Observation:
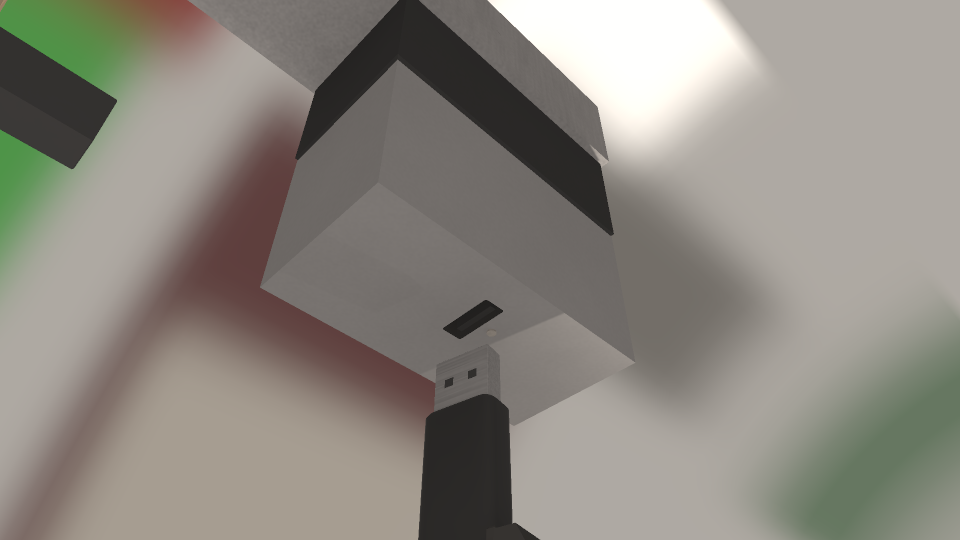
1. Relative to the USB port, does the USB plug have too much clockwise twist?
Yes.

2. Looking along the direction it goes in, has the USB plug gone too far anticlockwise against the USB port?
No

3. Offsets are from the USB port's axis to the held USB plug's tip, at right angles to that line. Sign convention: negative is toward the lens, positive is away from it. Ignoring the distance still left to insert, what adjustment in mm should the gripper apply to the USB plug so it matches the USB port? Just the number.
-3.3

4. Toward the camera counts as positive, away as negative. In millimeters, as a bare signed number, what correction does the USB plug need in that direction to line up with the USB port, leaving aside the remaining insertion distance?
3.3

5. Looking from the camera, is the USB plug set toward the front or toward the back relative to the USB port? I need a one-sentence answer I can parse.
It is set toward the back.

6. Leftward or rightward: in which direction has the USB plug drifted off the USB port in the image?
Leftward
